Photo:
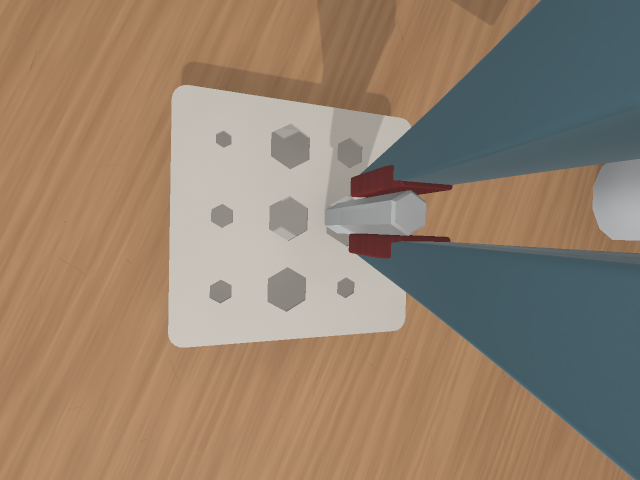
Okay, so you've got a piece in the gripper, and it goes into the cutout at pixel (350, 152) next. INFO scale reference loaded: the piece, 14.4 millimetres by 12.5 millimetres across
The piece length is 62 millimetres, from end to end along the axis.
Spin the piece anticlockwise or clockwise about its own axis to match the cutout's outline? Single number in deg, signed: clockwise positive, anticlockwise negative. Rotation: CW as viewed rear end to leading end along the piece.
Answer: 0
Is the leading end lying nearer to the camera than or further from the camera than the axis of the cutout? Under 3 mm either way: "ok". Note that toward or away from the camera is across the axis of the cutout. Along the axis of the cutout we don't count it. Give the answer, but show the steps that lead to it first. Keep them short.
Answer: Leading end at (336, 218), cutout at (350, 152)
Gap along the axis ≈ 0.2 mm
Pushed straight in, it lands at (336, 218)
Its miss has a component of 31.1 px nearer to the camera
Scale that way ≈ 1.92 px/mm
Offset = 31.1 / 1.92 = 16.2 mm
=> nearer
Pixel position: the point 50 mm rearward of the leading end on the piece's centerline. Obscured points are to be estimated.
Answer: (390, 214)
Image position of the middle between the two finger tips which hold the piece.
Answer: (370, 215)
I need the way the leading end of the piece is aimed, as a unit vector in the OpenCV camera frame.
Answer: [-0.32, -0.03, 0.95]
